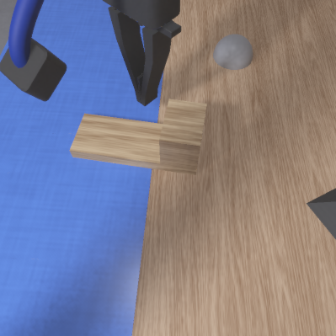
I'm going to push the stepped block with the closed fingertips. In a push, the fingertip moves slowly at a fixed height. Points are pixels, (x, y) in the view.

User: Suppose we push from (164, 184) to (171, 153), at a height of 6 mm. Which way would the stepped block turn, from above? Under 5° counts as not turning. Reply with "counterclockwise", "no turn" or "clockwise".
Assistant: counterclockwise
